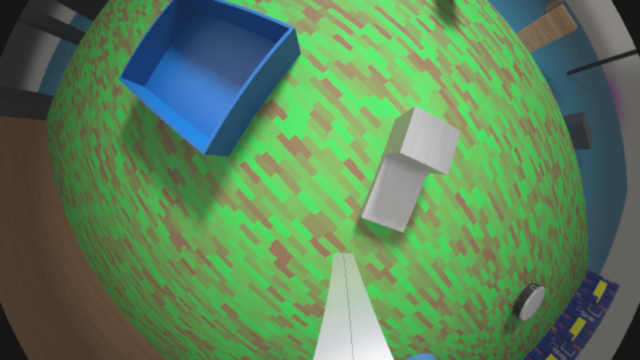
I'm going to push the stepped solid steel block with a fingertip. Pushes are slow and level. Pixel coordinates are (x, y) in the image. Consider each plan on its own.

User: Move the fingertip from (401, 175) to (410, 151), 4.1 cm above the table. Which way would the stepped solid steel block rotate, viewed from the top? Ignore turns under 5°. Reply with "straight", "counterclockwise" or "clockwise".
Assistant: clockwise

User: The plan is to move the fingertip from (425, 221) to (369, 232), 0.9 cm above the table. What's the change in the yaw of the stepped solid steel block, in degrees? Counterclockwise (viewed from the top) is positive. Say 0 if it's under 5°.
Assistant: -17

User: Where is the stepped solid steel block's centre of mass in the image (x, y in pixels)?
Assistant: (412, 158)

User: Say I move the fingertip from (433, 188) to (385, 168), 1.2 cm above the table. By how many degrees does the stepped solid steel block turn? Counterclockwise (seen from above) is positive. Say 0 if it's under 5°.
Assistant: -48
